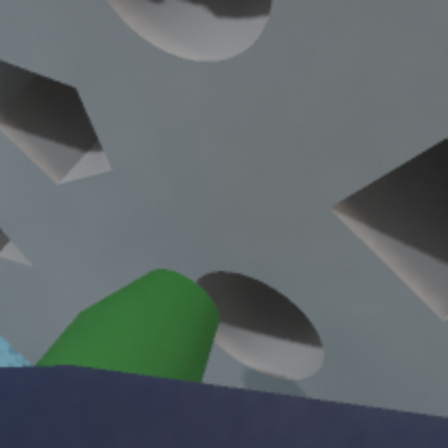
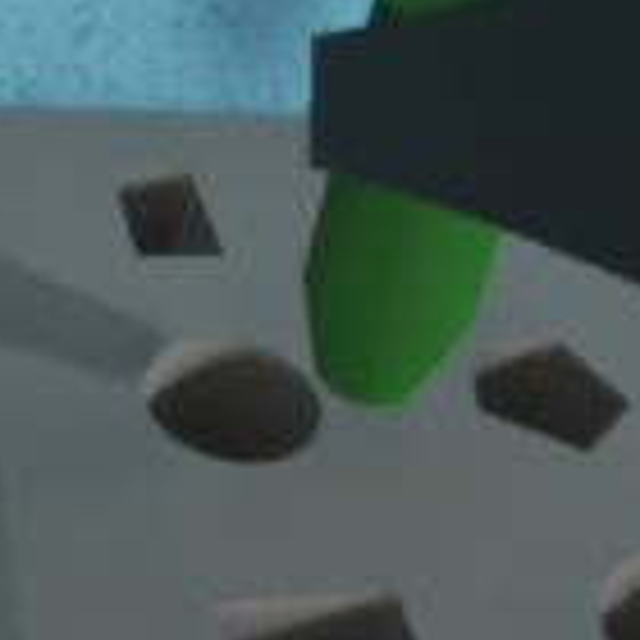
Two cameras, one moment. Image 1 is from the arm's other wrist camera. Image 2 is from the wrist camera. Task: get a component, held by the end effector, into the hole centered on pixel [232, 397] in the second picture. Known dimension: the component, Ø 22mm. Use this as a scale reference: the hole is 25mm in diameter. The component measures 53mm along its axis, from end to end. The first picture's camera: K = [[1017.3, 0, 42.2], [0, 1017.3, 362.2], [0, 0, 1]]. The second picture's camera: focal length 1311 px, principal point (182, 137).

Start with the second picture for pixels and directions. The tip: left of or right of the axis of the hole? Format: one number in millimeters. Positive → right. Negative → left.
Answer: 16.0
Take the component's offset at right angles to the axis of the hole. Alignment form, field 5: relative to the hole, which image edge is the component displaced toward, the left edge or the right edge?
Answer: Right edge
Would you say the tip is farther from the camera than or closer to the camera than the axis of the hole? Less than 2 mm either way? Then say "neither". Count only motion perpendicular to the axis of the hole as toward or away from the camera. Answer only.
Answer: neither
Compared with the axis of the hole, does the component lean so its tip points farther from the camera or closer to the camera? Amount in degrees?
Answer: 0 degrees
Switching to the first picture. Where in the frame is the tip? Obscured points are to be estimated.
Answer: (181, 301)
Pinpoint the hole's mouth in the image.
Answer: (255, 327)
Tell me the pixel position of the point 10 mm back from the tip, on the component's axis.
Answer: (145, 346)
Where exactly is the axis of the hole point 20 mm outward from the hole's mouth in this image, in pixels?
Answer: (191, 413)
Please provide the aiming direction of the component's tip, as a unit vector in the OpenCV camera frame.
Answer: [0.59, -0.71, 0.39]
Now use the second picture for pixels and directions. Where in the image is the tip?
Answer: (364, 372)
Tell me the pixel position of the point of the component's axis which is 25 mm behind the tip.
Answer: (411, 214)
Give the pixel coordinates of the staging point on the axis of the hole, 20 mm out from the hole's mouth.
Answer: (259, 280)
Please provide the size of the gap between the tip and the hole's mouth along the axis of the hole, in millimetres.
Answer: 10.9 mm
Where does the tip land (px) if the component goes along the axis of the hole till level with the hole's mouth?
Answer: (345, 433)
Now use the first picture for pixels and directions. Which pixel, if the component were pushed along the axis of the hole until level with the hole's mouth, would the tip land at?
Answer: (218, 254)
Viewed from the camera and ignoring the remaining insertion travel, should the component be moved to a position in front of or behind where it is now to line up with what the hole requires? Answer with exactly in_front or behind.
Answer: behind
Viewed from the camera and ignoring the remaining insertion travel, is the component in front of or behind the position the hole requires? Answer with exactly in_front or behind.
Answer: in_front
